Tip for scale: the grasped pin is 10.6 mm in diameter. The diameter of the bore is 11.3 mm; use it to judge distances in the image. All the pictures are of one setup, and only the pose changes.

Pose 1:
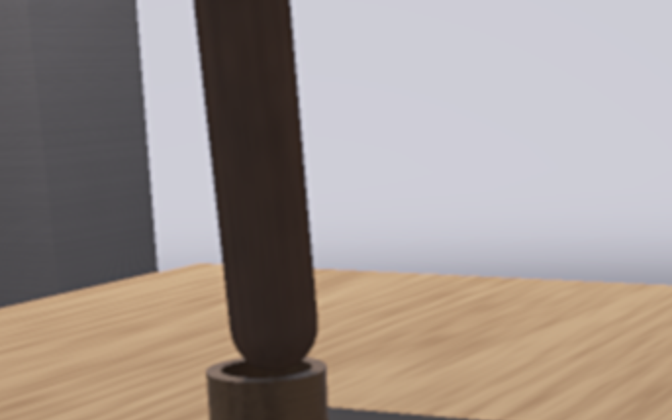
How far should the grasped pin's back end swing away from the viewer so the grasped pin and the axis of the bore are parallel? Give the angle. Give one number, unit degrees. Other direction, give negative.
-2

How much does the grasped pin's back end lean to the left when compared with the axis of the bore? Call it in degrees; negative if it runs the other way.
3

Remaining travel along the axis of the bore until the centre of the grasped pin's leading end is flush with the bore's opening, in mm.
0.4 mm

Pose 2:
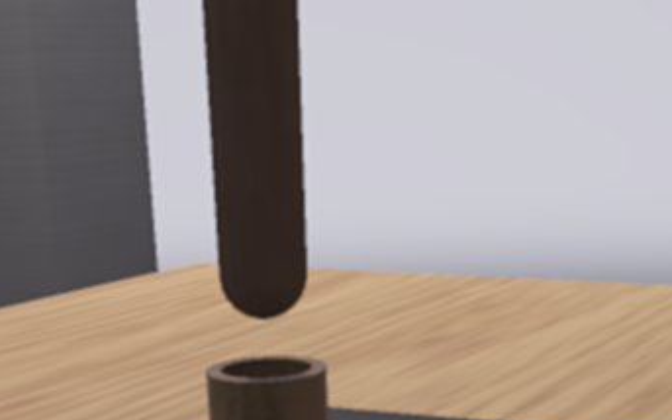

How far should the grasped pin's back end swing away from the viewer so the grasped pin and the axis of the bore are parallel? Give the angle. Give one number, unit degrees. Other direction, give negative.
0

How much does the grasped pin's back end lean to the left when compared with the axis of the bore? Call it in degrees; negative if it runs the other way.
0

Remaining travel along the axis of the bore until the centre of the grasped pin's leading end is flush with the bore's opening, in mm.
6.0 mm

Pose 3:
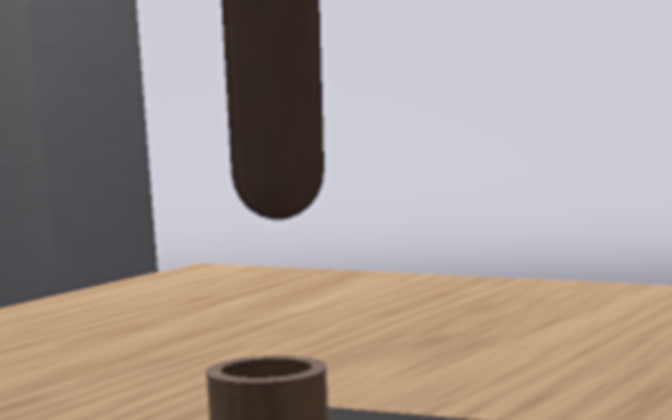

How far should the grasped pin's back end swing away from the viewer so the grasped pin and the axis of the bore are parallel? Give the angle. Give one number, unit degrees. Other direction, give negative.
1

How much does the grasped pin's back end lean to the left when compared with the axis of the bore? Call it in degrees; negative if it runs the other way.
0

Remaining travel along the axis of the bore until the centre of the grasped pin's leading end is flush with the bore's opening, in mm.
17.8 mm

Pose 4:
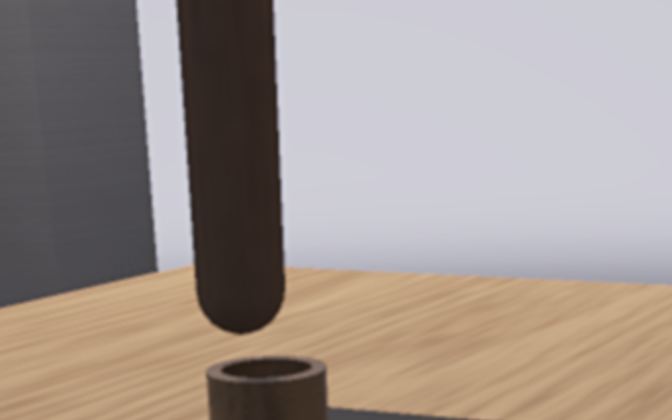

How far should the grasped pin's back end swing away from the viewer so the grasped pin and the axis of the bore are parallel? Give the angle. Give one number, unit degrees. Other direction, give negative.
0

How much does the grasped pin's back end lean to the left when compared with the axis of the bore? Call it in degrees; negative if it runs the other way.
0

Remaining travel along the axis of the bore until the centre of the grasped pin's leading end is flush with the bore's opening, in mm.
4.9 mm

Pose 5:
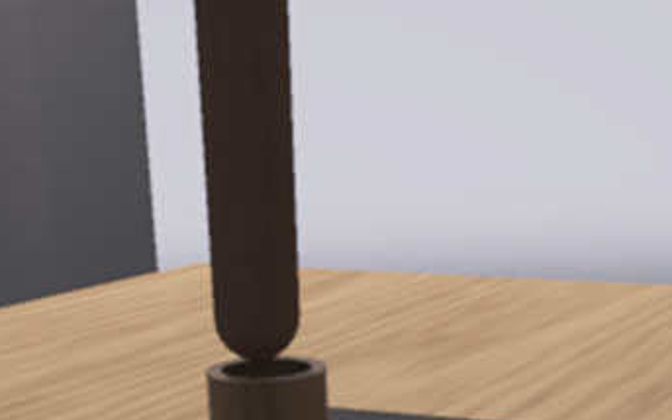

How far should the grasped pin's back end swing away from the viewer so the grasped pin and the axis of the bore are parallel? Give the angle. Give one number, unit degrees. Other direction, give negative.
0

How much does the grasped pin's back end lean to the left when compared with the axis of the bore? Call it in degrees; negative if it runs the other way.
0

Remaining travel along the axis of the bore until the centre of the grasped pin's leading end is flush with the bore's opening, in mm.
0.7 mm

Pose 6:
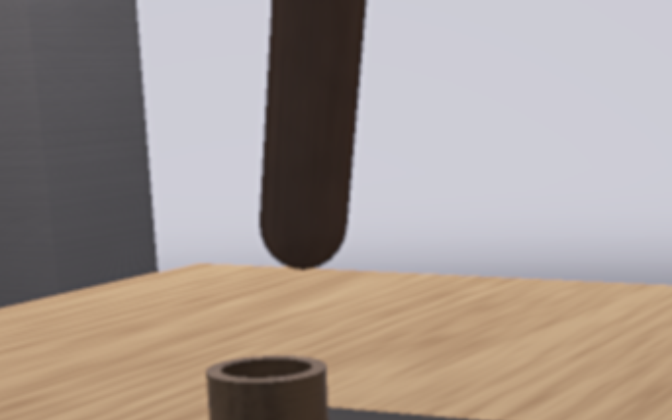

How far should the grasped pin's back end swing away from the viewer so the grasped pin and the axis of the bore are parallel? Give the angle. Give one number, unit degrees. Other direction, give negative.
2

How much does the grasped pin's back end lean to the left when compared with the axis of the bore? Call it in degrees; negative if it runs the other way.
-6

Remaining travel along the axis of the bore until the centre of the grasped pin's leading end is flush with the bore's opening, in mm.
11.4 mm

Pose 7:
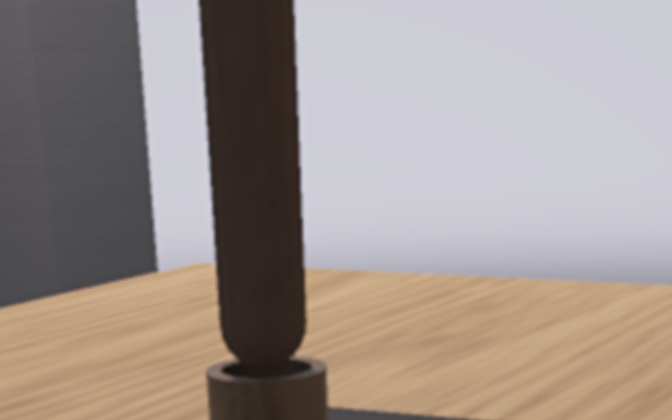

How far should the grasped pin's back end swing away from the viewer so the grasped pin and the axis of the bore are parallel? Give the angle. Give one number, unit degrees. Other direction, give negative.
0

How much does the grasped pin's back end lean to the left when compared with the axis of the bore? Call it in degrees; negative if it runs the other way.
0

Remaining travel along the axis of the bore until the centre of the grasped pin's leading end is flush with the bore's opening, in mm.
0.2 mm
